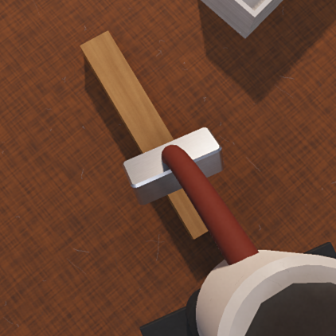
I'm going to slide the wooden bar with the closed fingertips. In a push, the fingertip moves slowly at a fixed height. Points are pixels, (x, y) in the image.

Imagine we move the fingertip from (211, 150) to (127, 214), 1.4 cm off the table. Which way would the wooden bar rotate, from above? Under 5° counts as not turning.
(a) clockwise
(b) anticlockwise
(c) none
a

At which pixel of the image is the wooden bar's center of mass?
(149, 133)
